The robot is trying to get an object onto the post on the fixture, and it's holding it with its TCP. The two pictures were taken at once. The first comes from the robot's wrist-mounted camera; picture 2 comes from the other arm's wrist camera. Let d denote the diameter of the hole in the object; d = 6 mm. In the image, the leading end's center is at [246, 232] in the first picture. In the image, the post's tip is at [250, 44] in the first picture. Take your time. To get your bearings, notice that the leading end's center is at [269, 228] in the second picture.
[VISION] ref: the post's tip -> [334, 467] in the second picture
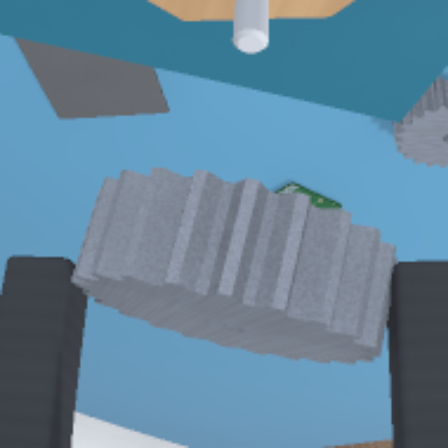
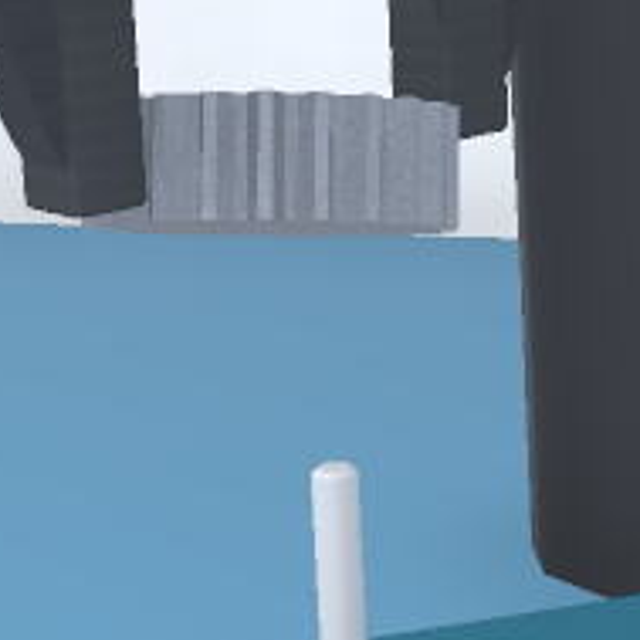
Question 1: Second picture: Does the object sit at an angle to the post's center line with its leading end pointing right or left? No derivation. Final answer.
left

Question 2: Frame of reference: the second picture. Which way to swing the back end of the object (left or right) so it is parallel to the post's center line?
left

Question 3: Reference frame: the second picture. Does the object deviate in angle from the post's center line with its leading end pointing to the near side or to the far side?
near side

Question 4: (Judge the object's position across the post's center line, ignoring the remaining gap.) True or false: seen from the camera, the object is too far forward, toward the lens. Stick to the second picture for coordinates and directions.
False

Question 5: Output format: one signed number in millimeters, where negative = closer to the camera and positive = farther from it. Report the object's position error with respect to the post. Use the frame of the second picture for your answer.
8
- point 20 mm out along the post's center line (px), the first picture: [245, 156]
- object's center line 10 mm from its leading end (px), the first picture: [230, 300]
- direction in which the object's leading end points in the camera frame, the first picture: [0.21, -0.89, 0.40]
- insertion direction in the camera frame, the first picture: [0.01, -0.83, 0.56]
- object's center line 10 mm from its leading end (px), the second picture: [270, 140]
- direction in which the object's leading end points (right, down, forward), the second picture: [-0.01, 1.00, 0.03]
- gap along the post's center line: 26 mm
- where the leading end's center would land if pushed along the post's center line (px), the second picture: [282, 450]
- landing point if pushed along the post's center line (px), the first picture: [252, 84]

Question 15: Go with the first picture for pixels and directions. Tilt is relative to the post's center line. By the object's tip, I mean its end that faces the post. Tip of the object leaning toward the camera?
Yes

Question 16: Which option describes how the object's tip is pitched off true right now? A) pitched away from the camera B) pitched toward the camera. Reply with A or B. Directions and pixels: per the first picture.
B
